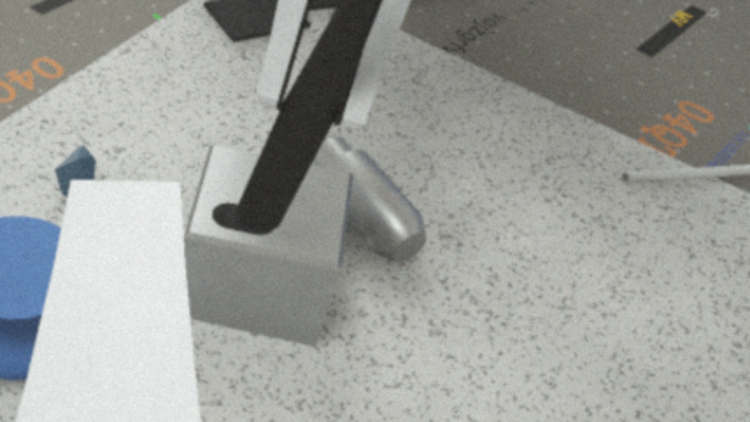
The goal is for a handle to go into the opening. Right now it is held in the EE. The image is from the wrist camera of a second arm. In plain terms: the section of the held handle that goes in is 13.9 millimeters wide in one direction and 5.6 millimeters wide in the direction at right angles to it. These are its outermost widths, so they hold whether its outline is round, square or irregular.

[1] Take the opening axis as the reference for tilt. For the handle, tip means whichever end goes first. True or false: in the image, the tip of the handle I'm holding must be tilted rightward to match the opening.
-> True

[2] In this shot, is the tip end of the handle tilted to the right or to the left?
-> It's tilted to the left.

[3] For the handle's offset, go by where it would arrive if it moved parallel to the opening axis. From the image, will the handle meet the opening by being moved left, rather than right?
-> Yes

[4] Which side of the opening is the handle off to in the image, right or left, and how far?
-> Right, 3.4 mm

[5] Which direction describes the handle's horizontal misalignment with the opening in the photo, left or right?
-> Right

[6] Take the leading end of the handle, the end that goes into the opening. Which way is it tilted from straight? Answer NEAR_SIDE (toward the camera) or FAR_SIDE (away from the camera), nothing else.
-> FAR_SIDE

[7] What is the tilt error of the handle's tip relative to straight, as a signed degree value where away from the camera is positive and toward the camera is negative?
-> +6°

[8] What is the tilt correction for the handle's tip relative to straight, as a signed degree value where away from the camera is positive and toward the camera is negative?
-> -6°

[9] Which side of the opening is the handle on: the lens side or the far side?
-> the lens side

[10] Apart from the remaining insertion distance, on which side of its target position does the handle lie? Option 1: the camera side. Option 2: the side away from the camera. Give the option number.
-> 1
